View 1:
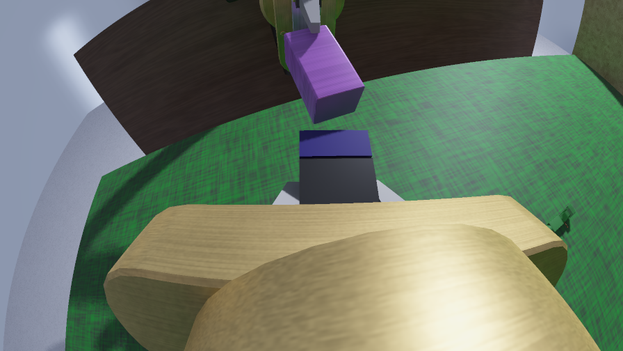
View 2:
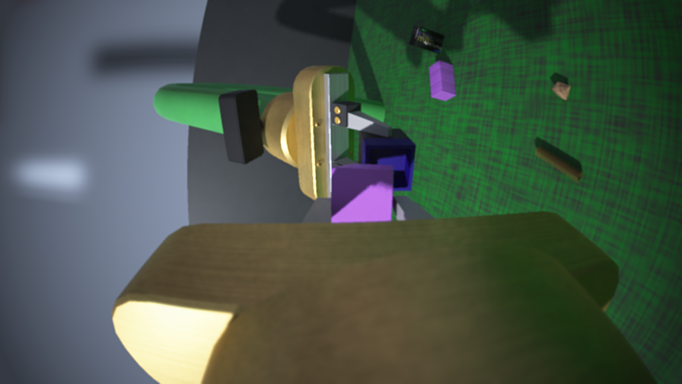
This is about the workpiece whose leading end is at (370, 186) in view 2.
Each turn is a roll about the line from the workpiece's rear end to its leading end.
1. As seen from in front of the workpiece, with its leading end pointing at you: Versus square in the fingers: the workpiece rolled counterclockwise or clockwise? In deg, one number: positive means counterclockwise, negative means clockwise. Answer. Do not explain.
2.3
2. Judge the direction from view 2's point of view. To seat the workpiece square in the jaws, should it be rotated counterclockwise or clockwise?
counterclockwise
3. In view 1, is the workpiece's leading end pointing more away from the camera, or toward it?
toward
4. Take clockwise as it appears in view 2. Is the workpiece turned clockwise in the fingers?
yes
